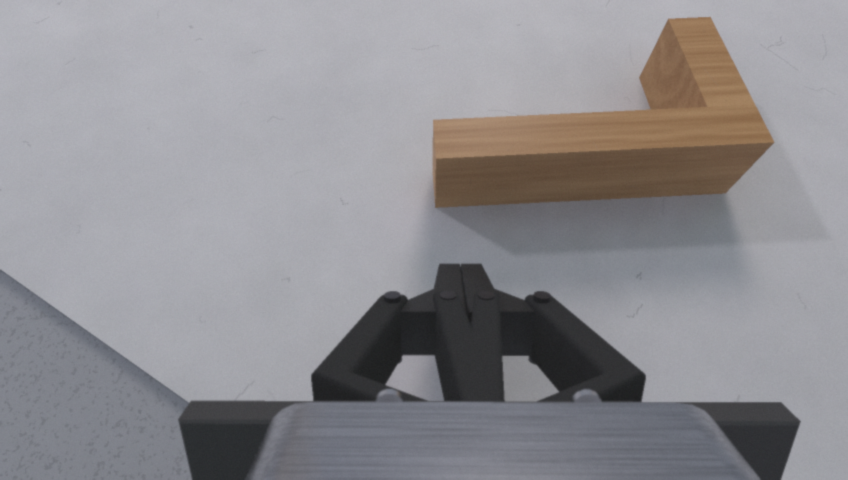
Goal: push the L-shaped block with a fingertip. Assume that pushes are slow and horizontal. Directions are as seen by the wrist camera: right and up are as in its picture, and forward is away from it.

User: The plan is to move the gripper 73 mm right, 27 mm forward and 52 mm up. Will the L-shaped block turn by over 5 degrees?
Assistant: No.
